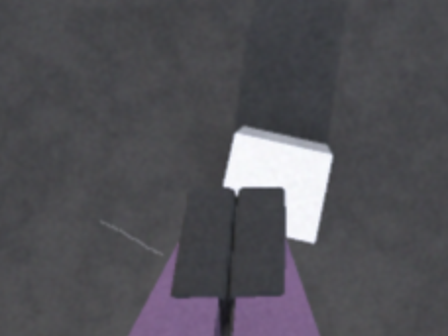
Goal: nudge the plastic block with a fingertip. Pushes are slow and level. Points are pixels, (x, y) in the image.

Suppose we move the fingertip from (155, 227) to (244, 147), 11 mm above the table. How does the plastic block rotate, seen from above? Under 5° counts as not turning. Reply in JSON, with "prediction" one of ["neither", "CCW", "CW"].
{"prediction": "CW"}
